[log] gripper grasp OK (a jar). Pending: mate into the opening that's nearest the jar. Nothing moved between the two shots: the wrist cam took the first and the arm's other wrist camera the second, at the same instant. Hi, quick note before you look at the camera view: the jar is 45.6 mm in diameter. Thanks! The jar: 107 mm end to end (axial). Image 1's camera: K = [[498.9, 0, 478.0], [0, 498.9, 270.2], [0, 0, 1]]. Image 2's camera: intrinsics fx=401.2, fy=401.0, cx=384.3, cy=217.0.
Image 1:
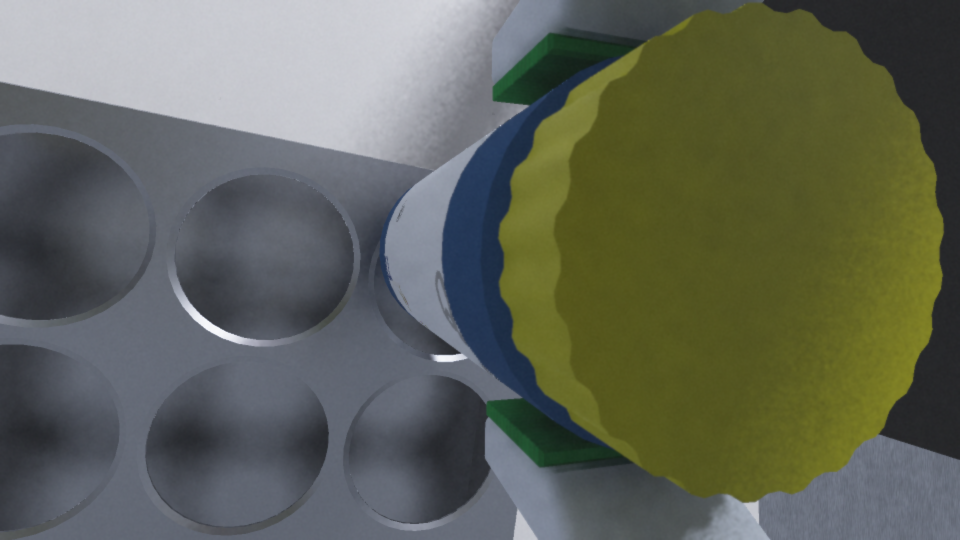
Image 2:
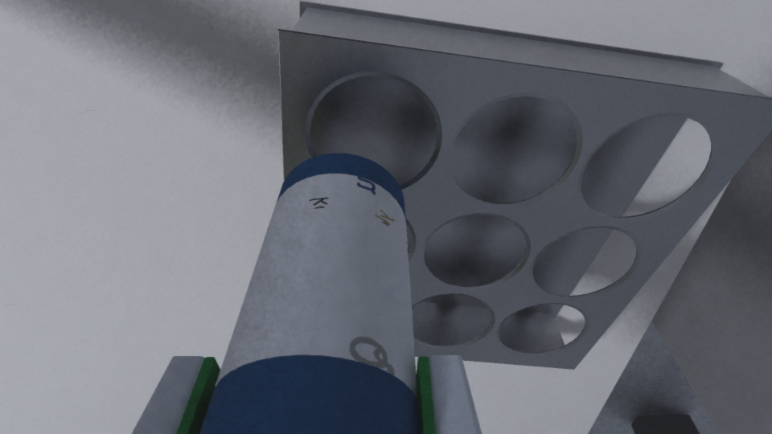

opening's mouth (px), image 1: (449, 281)
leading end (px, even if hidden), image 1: (457, 252)
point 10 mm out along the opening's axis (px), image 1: (457, 283)
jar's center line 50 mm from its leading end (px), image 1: (524, 253)
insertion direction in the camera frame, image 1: [-0.31, -0.03, 0.95]
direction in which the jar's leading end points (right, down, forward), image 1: [-0.30, -0.04, 0.95]
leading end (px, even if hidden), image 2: (343, 203)
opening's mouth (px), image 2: (373, 139)
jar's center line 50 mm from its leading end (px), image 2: (329, 315)
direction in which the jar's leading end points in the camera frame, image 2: [0.00, -0.64, 0.77]
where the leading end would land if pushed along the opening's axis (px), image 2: (350, 153)
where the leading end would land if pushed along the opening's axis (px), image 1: (431, 252)
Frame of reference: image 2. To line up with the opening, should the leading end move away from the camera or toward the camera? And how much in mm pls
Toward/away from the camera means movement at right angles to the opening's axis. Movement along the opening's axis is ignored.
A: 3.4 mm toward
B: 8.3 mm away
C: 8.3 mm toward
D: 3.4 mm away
C
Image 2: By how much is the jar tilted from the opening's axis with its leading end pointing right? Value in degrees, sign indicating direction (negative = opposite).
-1
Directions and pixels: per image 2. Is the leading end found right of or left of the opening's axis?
left
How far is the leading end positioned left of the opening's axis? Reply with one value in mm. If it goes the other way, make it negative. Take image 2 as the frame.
+9.4
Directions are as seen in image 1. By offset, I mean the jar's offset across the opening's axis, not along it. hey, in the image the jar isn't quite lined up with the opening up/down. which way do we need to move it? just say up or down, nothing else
down
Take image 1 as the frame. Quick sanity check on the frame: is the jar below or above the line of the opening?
Above
